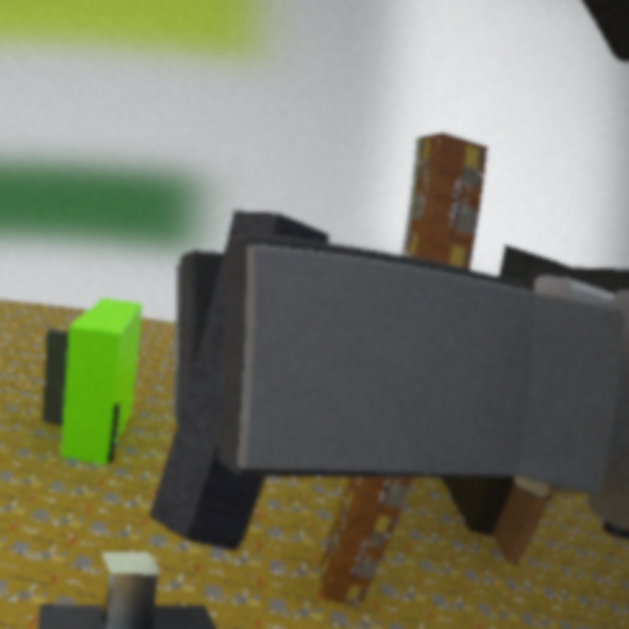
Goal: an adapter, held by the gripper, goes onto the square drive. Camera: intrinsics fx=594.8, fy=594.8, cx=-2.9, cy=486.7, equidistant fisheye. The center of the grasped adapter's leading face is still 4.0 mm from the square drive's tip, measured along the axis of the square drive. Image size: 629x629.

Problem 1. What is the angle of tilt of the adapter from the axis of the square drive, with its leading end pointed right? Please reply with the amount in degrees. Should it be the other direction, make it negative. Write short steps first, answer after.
Leading end at (197, 529)
30 mm back along its center line: (267, 300)
If it were straight, that would be at (224, 289)
The difference has a component of 45.0 px right
At about 8.18 px/mm, that's 45.0 / 8.18 = 5.5 mm
Its back end leans asin(5.5 / 30) = 11° that way, so its leading end points left
So: -11
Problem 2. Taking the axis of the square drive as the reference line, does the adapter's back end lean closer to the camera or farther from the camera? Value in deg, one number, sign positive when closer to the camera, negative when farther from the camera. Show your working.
If it were straight, the adapter would be seen about 71° from end-on
It's seen about 75° from end-on
Its back end leans 75 - 71 = 4° farther from the camera, so its leading end points closer to the camera
So: -4
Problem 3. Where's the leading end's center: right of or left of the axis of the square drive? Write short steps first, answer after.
Leading end at (197, 529), square drive at (130, 562)
Gap along the axis ≈ 4.0 mm
Pushed straight on, it lands at (192, 558)
Its miss has a component of 60.8 px right
Scale that way ≈ 7.79 px/mm
Offset = 60.8 / 7.79 = 7.8 mm
So: Right
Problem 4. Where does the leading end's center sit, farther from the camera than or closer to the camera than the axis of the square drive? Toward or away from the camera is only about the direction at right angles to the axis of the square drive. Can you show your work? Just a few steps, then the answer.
Leading end at (197, 529), square drive at (130, 562)
Gap along the axis ≈ 4.0 mm
Pushed straight on, it lands at (192, 558)
Its miss has a component of 12.6 px farther from the camera
Scale that way ≈ 3.04 px/mm
Offset = 12.6 / 3.04 = 4.1 mm
So: Farther
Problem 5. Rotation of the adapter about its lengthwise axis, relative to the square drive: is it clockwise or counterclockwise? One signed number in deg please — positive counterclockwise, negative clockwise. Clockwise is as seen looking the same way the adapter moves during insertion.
-3
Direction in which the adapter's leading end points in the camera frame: [-0.23, 0.93, 0.28]
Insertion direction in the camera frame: [-0.04, 0.96, 0.29]
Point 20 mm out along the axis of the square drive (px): (148, 402)
